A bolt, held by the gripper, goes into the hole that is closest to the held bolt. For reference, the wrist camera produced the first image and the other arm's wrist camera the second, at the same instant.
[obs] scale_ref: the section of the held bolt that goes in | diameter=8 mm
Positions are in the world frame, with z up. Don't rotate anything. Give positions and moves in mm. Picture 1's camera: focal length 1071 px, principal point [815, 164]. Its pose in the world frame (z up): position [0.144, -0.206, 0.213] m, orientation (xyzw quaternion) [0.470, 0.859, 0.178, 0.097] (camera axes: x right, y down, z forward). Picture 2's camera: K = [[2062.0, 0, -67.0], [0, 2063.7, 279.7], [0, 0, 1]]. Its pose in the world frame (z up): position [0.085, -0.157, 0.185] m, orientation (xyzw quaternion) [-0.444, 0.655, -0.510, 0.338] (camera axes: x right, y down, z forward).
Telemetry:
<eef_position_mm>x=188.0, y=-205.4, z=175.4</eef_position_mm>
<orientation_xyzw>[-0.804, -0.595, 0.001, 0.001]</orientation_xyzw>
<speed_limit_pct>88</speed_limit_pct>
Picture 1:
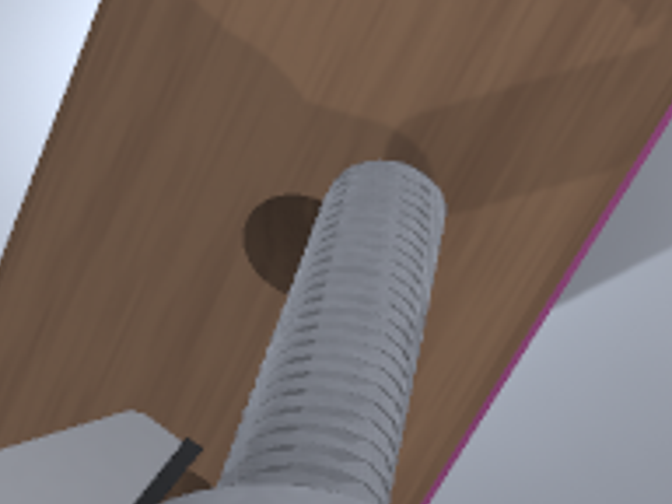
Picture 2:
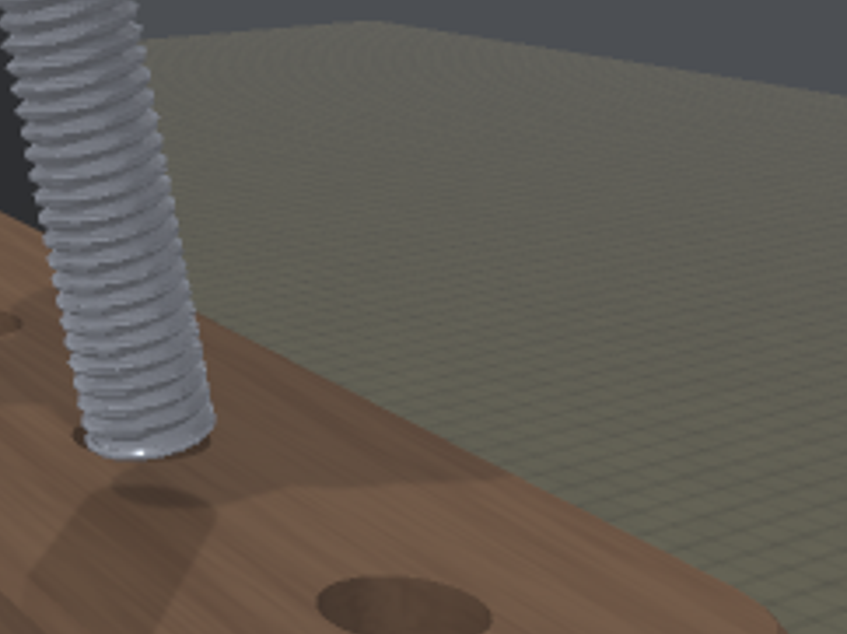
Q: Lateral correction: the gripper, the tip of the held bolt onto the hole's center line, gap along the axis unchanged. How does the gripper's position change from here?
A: x=9.0, y=-4.2, z=0.0
